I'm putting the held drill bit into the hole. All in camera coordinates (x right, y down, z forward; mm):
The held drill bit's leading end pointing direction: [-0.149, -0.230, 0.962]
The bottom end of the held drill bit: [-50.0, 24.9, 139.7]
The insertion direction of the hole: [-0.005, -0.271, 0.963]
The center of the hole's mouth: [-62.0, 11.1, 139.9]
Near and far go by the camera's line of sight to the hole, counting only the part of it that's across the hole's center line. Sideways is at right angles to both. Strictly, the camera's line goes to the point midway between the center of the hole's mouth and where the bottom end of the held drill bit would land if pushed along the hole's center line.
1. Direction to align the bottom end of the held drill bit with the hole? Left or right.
left

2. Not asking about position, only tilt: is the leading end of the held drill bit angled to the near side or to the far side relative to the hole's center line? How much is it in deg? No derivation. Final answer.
7 degrees to the far side

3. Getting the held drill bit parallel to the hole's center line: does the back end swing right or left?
left

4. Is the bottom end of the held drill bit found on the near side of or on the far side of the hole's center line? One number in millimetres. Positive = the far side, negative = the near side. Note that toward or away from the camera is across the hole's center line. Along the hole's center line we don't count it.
0.9
